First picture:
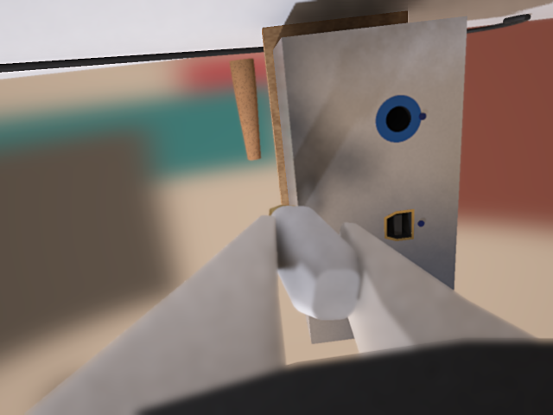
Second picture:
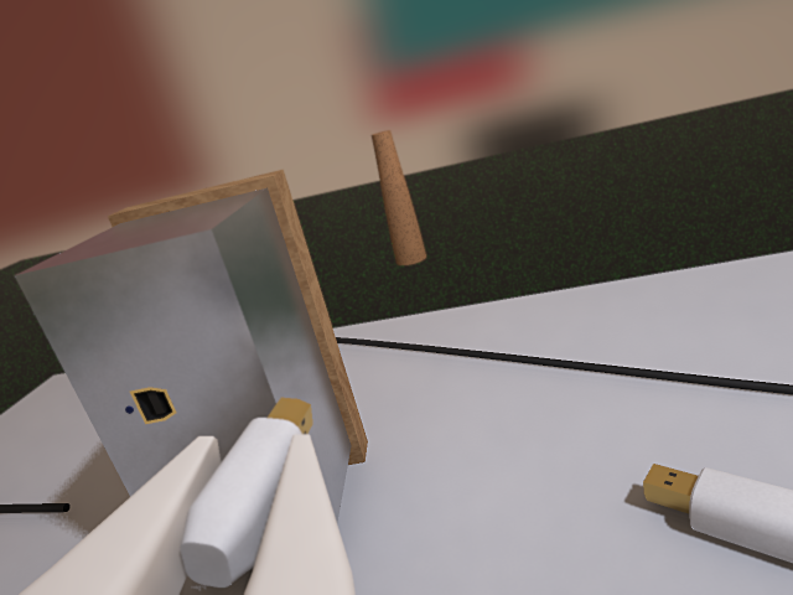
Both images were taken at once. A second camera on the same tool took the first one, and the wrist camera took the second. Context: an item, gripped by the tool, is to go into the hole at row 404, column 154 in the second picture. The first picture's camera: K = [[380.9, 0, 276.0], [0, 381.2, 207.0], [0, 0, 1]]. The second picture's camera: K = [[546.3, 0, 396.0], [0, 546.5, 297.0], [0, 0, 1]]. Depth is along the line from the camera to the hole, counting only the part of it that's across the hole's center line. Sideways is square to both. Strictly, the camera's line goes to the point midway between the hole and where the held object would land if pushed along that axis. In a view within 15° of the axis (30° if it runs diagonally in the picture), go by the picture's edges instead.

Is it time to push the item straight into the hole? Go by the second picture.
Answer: No. Tilt the item's rear end 6 degrees right and 7 degrees toward the camera, pivoting on its tip. Turn it 12 degrees counterclockwise, as seen from its rear end. Move the item 0.0303 m left and 0.0189 m away from the camera. Then slide it straight in.
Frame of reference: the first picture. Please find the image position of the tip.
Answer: (280, 218)
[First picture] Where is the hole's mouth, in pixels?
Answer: (399, 226)
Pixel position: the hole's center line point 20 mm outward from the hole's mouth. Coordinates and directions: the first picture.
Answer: (428, 255)
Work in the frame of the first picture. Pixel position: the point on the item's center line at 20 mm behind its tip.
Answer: (300, 245)
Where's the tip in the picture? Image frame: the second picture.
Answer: (297, 412)
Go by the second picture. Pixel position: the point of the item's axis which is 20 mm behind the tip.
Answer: (262, 470)
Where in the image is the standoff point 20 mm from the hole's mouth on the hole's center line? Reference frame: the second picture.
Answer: (111, 457)
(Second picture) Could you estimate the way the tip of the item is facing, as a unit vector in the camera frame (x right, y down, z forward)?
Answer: [0.19, -0.41, 0.89]
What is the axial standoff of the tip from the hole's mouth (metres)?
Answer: 0.0024
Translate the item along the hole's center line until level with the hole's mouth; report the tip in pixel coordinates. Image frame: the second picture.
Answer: (299, 406)
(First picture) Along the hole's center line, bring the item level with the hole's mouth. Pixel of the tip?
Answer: (280, 215)
